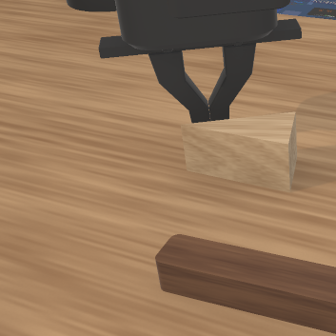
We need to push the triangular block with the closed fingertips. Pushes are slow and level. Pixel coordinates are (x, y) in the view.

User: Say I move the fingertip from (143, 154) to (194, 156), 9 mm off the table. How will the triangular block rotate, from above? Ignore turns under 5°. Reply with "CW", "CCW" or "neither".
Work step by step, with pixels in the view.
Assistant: In the view, it goes mostly right.
The center of mass is at (256, 150). Projected to the push's height, it's at (256, 158).
The push's line passes through the center of mass.
Pushing right, through the center of mass, slides it with almost no turn.
Answer: neither
